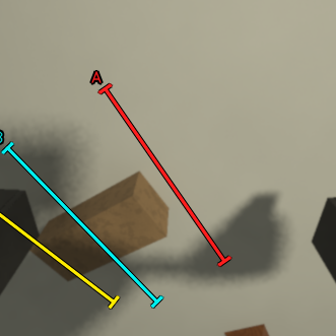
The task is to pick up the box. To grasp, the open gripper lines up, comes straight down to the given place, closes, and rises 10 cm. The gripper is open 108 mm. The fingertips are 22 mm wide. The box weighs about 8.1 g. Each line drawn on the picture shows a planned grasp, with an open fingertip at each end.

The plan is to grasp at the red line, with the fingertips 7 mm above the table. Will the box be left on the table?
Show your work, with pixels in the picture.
Open fingertips: [105, 88] and [224, 261]
Way in: clear.
The fingers overlap it by 14 mm from their tips.
They meet a corner or a slope.
That's too steep for friction to hold.
Answer: Yes.
